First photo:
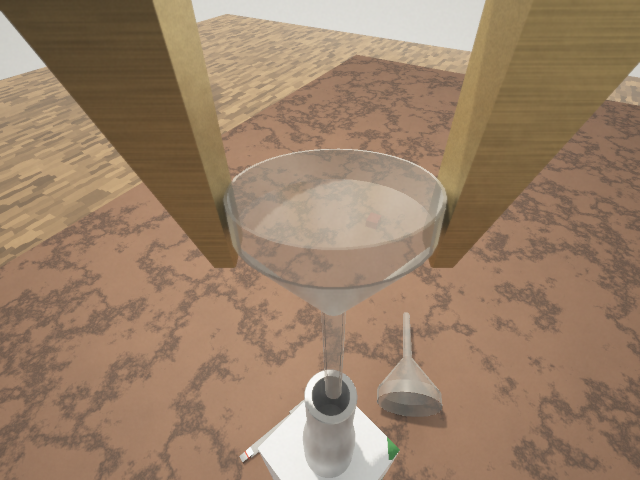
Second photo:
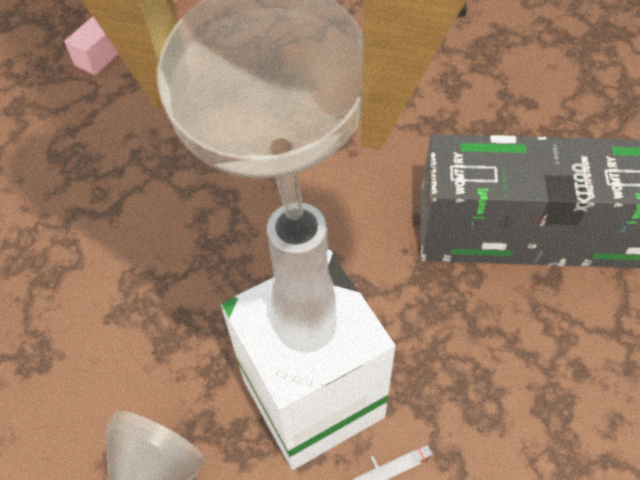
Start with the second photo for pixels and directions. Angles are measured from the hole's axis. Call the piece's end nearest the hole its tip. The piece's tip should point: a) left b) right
a
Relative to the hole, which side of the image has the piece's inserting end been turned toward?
Right
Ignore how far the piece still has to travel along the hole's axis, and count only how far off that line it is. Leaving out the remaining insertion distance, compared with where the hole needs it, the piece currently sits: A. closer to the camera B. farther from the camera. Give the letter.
B
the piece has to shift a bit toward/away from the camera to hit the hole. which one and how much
toward, 2 mm
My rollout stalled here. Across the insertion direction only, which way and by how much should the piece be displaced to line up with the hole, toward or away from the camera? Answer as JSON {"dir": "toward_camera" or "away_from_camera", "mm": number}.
{"dir": "toward_camera", "mm": 2}
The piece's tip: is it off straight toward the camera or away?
Away, by 10°.
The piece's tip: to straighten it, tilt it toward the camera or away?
Toward, by 10°.
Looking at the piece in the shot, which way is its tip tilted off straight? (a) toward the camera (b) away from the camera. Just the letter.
b
